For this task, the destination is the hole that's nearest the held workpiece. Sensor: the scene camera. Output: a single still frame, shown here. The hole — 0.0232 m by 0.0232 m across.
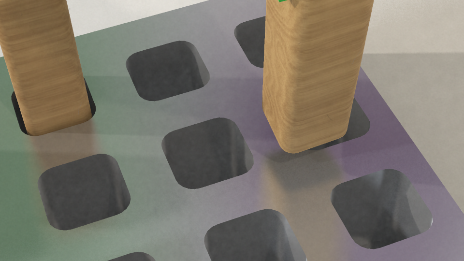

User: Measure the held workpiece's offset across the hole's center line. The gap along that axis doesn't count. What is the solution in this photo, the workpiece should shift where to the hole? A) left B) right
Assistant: B
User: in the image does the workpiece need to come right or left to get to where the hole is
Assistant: right
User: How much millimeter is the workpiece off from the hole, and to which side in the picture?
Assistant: 5.5 mm to the left
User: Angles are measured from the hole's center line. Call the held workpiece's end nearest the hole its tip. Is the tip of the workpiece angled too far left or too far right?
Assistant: Too far left
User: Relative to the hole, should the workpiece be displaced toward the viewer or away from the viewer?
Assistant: Away from the viewer
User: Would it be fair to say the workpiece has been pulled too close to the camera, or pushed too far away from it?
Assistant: pulled
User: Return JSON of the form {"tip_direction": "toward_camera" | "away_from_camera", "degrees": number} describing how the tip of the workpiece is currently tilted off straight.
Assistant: {"tip_direction": "away_from_camera", "degrees": 12}
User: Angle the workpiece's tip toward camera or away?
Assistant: toward
